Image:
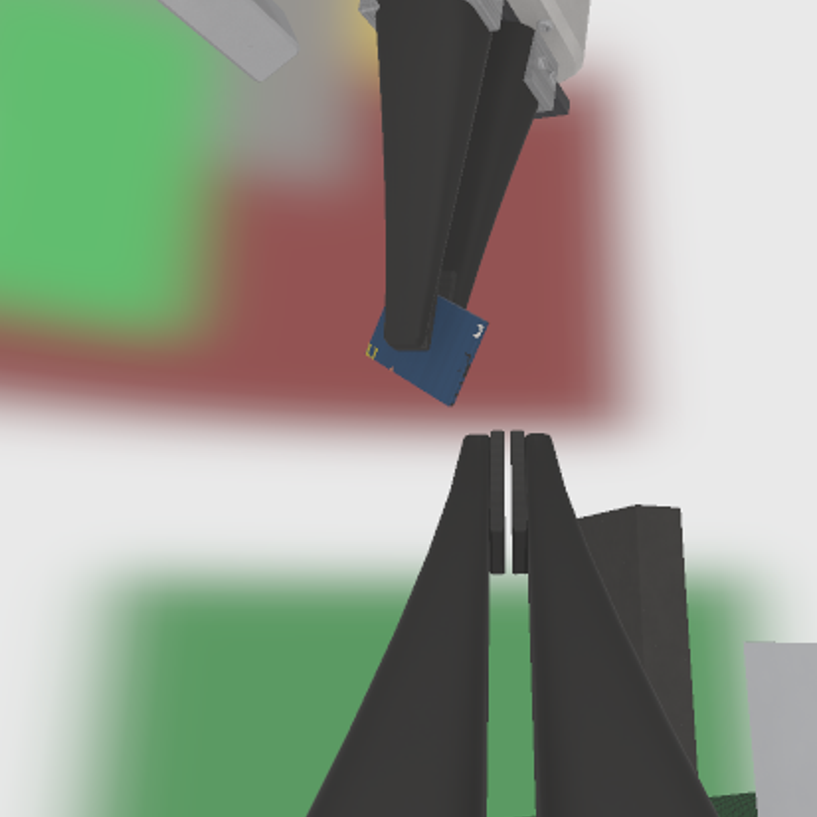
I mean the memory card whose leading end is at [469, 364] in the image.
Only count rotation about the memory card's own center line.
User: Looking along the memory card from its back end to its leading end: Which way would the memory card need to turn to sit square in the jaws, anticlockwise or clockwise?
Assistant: Anticlockwise
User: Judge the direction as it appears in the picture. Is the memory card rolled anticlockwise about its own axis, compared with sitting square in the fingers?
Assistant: Yes
